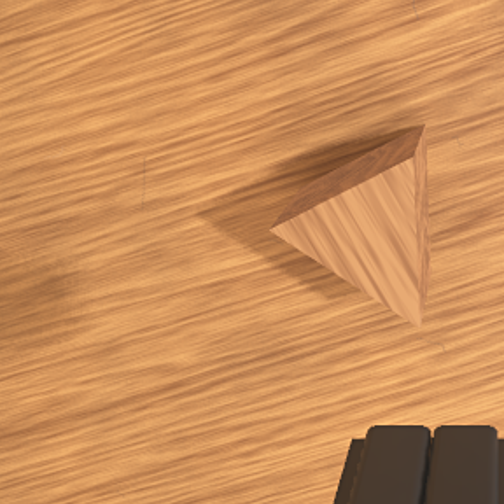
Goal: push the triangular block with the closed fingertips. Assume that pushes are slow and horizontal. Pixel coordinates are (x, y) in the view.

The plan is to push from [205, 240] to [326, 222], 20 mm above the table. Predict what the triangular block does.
It slides, and turns clockwise by about 15° (seen from above).
